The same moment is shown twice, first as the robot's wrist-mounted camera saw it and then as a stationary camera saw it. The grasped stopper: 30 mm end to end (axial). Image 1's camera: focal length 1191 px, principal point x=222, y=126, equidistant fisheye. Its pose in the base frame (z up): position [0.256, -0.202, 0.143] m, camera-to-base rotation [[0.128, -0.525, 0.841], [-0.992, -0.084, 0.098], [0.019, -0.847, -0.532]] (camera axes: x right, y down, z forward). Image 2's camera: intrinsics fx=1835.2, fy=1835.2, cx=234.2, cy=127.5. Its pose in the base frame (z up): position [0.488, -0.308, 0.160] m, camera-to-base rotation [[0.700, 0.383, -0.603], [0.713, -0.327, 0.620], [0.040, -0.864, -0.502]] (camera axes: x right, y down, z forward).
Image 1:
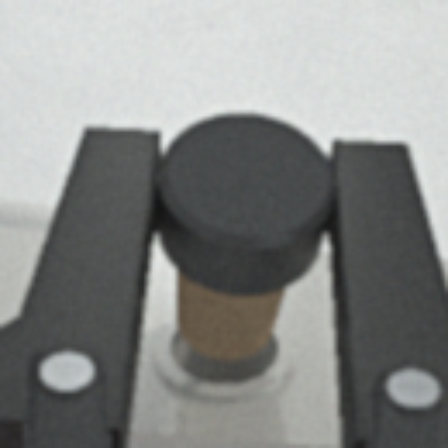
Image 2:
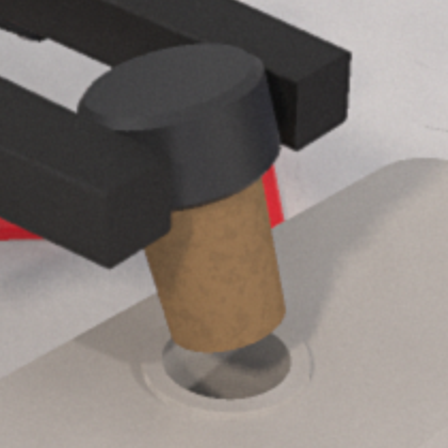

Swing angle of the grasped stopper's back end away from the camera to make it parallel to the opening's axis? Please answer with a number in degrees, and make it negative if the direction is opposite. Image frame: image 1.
15

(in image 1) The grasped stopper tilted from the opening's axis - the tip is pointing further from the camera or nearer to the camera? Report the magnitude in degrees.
15 degrees further

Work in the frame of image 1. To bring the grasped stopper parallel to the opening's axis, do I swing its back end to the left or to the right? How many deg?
4 degrees left
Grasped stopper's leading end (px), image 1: x=225, y=317
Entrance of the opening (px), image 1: x=224, y=346
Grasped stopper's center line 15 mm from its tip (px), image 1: x=236, y=249
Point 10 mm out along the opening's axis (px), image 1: x=226, y=289
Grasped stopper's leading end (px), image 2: x=228, y=320
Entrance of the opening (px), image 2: x=226, y=358
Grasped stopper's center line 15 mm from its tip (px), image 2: x=198, y=201
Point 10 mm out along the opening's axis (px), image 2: x=229, y=285
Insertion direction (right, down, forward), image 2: [-0.04, 0.86, 0.50]
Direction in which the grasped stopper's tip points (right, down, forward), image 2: [0.21, 0.89, 0.39]
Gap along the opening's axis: 5.3 mm
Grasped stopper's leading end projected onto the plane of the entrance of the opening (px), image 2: x=226, y=358
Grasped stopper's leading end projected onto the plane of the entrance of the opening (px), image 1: x=224, y=346

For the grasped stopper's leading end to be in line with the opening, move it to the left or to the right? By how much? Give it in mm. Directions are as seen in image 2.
0.0 mm
